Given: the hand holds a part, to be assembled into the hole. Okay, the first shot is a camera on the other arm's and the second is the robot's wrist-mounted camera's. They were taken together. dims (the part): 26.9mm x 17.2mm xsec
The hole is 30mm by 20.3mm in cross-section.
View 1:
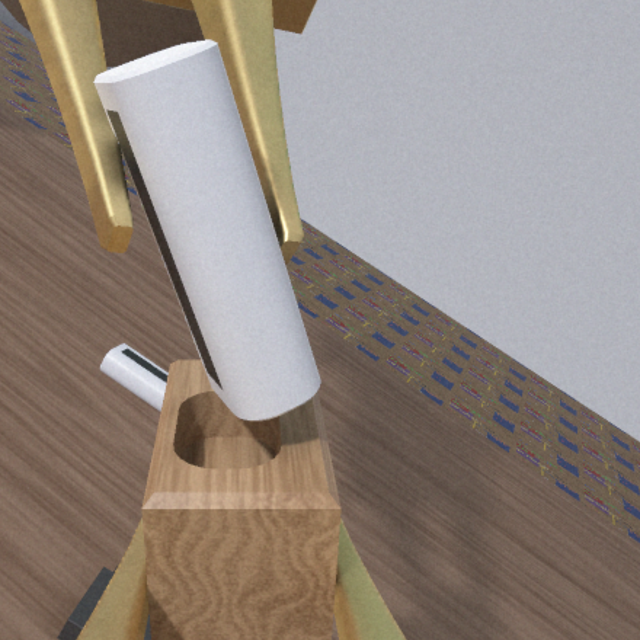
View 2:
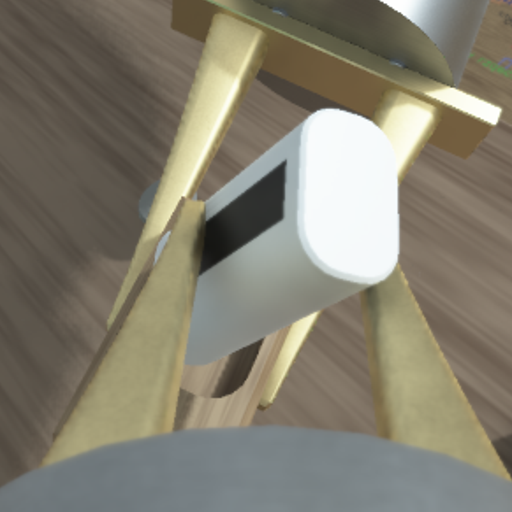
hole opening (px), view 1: (228, 426)
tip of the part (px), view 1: (264, 385)
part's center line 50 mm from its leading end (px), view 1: (174, 126)
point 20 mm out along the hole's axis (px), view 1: (227, 331)
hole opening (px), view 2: (217, 322)
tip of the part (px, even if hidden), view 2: (190, 295)
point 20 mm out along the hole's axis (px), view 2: (232, 284)
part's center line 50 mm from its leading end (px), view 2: (316, 213)
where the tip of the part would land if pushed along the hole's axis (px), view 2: (185, 311)
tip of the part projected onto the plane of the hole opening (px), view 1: (263, 424)
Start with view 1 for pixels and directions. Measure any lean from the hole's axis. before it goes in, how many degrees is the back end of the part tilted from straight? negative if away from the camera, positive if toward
+2°
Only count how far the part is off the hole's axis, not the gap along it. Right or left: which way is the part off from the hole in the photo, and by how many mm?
Right, 7.0 mm
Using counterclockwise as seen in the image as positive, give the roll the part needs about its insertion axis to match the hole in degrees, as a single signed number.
-21
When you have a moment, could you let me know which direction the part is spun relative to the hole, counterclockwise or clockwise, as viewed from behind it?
Counterclockwise
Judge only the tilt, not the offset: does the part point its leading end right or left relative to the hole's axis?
right
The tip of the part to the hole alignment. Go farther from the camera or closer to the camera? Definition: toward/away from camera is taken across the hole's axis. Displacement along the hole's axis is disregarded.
closer
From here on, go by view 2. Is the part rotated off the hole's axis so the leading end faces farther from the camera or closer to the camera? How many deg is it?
0°
